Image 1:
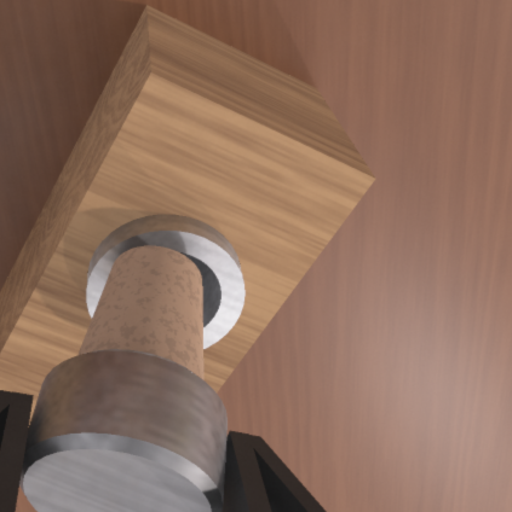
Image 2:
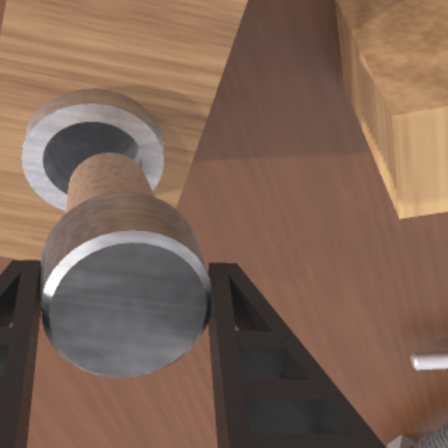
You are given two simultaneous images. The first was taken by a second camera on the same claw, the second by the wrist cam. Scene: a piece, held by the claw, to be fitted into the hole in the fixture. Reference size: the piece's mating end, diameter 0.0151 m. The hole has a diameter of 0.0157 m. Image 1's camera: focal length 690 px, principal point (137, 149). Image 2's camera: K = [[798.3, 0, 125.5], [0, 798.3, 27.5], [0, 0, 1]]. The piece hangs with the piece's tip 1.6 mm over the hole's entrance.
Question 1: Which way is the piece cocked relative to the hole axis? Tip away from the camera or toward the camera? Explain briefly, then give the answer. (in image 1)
Tip at (156, 279)
30 mm back along its center line: (116, 497)
If it were straight, that would be at (165, 469)
The difference has a component of 34.0 px away from the camera
At about 6.93 px/mm, that's 34.0 / 6.93 = 4.9 mm
Its back end leans asin(4.9 / 30) = 9° that way, so its tip points toward the camera
Final answer: Toward

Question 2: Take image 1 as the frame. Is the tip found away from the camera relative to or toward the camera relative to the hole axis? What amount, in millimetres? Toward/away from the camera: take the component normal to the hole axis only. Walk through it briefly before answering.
Image 1: tip at (156, 279), hole at (165, 297)
Image 2: tip at (107, 188), hole at (92, 162)
Let g be the gap along the axis, d the offset away from image 1's camera, and s the offset to the right in image 1
s ≈ -1.1 mm
In image 1 it looks -2.5 mm out along the axis: 0.62 g + 0.78 d + 0.01 s = -2.5
In image 2 it looks 3.9 mm out along the axis: 0.63 g - 0.72 d + 0.28 s = 3.9
Solving: g = 1.6 mm, d = -4.5 mm
Final answer: 4.5 mm toward

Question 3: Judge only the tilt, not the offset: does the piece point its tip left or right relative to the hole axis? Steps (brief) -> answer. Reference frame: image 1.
Tip at (156, 279)
30 mm back along its center line: (116, 497)
If it were straight, that would be at (165, 469)
The difference has a component of 51.0 px left
At about 10.16 px/mm, that's 51.0 / 10.16 = 5.0 mm
Its back end leans asin(5.0 / 30) = 10° that way, so its tip points right
Final answer: Right

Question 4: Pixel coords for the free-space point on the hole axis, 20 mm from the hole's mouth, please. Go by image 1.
(172, 408)

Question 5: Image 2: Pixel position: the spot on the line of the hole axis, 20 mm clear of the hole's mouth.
(86, 256)

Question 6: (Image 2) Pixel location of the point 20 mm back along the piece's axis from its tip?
(120, 261)

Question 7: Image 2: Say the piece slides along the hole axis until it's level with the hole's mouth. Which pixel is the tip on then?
(108, 181)

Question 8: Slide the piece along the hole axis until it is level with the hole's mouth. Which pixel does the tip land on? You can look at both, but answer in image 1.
(156, 271)

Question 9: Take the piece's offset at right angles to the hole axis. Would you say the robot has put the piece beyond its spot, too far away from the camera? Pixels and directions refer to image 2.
Yes

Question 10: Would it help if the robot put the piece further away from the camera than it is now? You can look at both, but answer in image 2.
No
